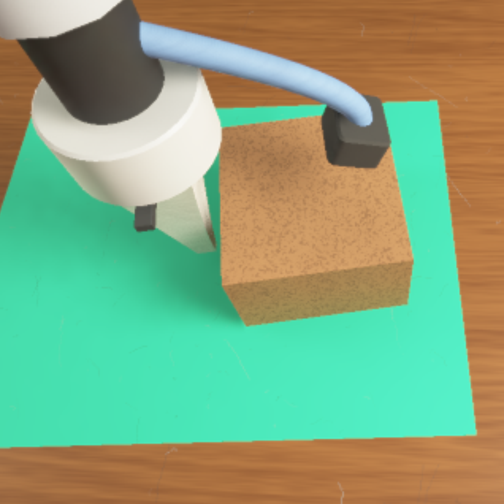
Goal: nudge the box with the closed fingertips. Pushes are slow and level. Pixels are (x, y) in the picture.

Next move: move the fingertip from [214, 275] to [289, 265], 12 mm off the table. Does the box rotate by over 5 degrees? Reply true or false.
true
